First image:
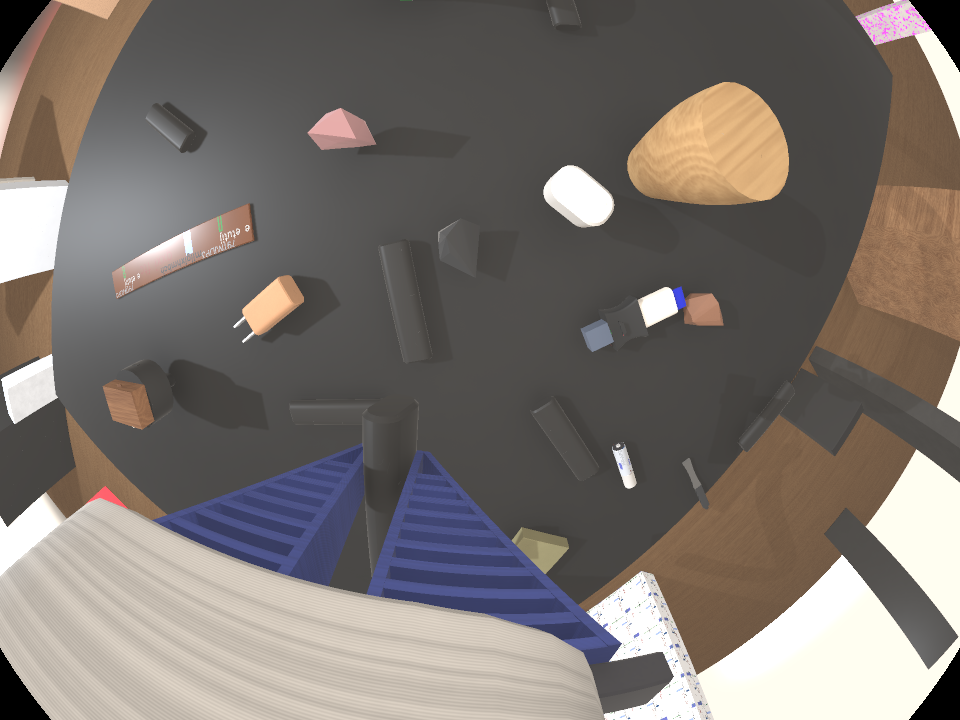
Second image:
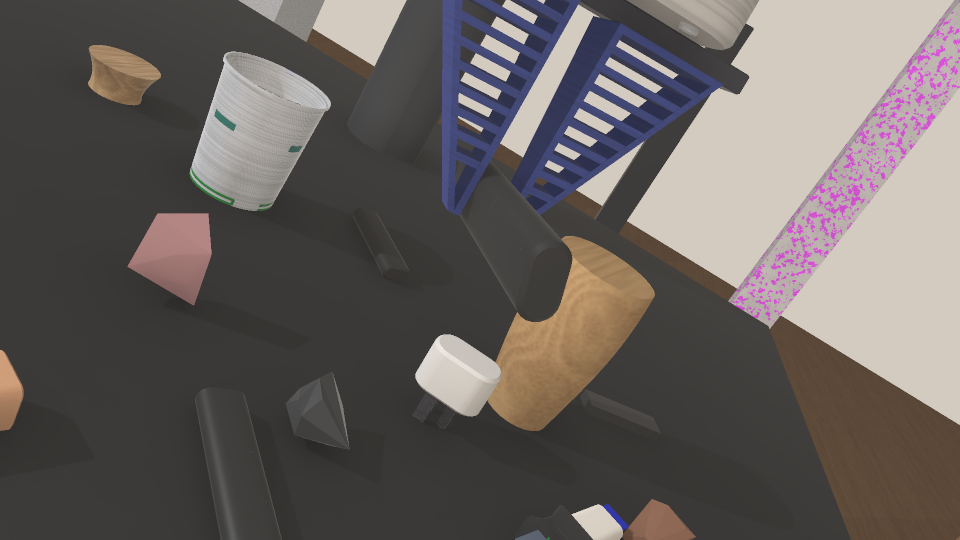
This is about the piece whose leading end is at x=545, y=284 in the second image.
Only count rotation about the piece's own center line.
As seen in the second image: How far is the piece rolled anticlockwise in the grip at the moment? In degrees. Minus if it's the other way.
+15
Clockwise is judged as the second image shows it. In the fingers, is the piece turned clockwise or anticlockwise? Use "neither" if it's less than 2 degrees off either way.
anticlockwise
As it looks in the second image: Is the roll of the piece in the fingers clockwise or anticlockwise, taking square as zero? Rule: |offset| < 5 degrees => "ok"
anticlockwise
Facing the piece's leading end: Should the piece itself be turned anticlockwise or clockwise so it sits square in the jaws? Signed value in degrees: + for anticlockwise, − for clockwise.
-15
